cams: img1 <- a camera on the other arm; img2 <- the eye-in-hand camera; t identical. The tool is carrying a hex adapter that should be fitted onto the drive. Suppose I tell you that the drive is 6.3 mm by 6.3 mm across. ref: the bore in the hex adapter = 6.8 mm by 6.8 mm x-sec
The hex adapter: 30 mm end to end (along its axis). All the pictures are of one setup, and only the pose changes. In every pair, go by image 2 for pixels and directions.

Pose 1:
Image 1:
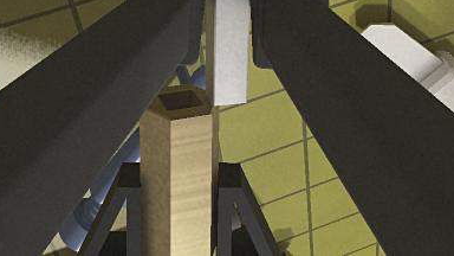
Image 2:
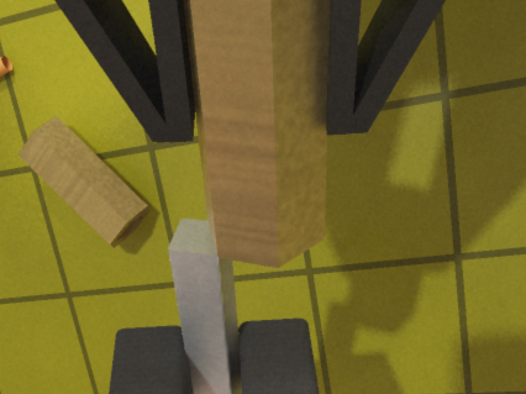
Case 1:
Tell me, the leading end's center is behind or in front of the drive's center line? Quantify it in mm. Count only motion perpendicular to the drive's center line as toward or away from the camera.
1 mm in front

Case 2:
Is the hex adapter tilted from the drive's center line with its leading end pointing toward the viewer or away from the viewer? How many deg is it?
1.1° toward

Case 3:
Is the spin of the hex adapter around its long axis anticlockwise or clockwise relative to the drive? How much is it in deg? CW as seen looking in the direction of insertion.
6.0° clockwise

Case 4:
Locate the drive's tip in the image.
(199, 236)

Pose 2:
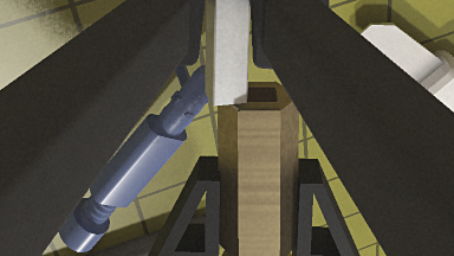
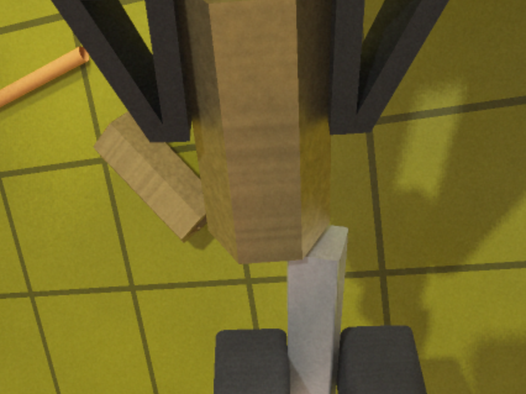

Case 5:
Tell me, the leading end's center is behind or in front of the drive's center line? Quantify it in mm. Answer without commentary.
2 mm behind

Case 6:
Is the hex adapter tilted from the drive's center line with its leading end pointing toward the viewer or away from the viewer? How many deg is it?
1.1° away

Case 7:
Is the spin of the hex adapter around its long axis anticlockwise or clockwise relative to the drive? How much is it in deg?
15.7° anticlockwise

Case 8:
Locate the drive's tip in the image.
(318, 240)
